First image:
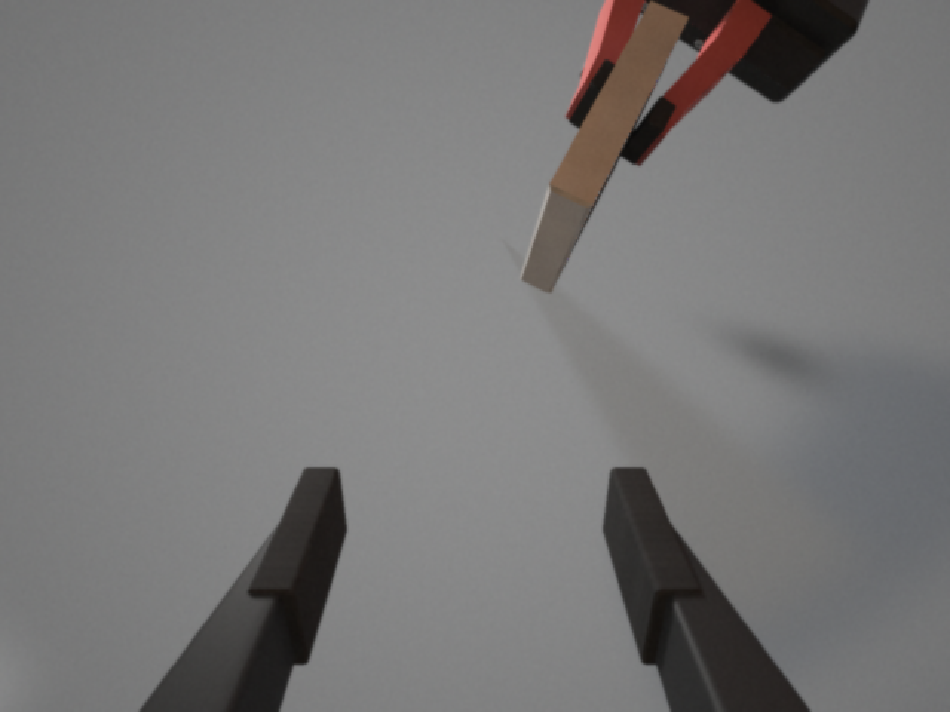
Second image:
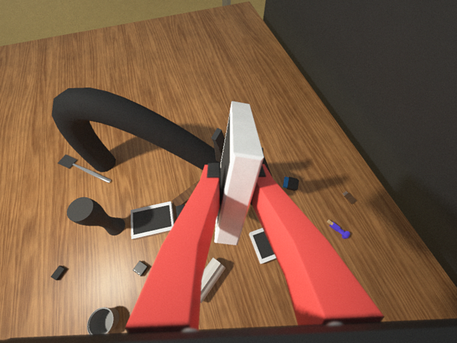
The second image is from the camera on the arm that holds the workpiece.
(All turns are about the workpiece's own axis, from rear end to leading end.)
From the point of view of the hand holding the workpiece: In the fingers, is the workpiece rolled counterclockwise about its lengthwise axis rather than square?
No
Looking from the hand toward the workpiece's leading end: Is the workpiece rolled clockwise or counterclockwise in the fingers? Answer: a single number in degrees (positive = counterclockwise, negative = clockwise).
-9
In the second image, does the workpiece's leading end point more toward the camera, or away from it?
Away
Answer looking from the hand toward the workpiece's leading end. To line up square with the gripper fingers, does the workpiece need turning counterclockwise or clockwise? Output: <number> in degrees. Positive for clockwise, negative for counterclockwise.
-9
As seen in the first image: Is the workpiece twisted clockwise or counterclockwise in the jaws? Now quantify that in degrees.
9 degrees counterclockwise
